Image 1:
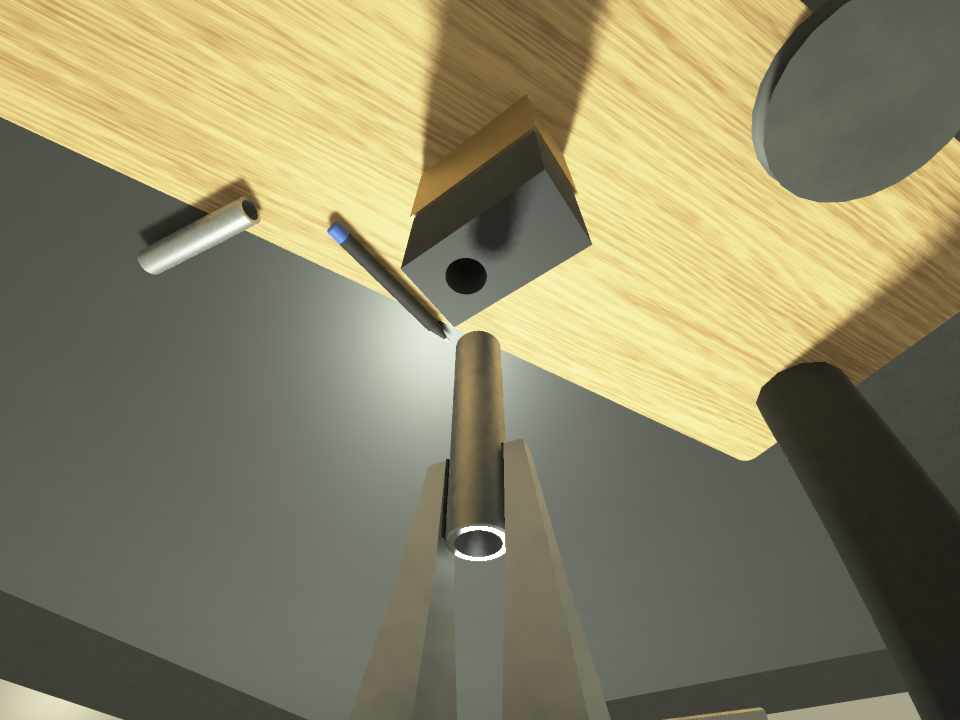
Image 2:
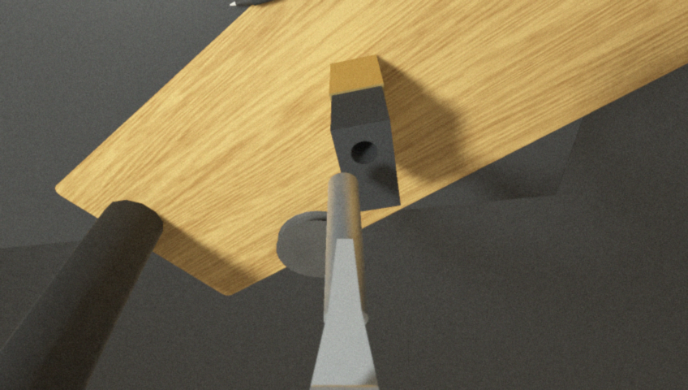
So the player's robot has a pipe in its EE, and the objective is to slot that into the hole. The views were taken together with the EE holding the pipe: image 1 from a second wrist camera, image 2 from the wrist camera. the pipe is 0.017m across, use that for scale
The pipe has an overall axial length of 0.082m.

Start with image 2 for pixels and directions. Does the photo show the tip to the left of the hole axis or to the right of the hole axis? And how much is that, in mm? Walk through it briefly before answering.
Tip at (343, 184), hole at (364, 152)
Gap along the axis ≈ 32.8 mm
Pushed straight in, it lands at (342, 152)
Its miss has a component of 21.6 px to the left
Scale that way ≈ 1.58 px/mm
Offset = 21.6 / 1.58 = 13.7 mm
Answer: Left, 13.7 mm
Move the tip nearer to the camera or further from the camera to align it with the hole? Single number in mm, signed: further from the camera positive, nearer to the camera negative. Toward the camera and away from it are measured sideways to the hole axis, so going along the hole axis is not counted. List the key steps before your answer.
Image 2: tip at (343, 184), hole at (364, 152)
Image 1: tip at (478, 348), hole at (466, 276)
Let g be the gap along the axis, d the offset away from image 2's camera, and s the offset to the right in image 2
s ≈ -13.6 mm
In image 2 it looks 16.2 mm out along the axis: 0.55 g + 0.84 d + 0.05 s = 16.2
In image 1 it looks 26.9 mm out along the axis: 0.5 g - 0.47 d - 0.73 s = 26.9
Solving: g = 32.7 mm, d = -1.3 mm
Answer: 1.3
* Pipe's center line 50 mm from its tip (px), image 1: (478, 448)
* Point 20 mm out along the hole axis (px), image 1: (464, 302)
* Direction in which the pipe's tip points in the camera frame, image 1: [0.00, -0.62, 0.78]
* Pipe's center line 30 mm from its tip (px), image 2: (344, 222)
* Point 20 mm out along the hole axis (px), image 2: (366, 171)
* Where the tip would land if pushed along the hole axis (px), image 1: (479, 302)
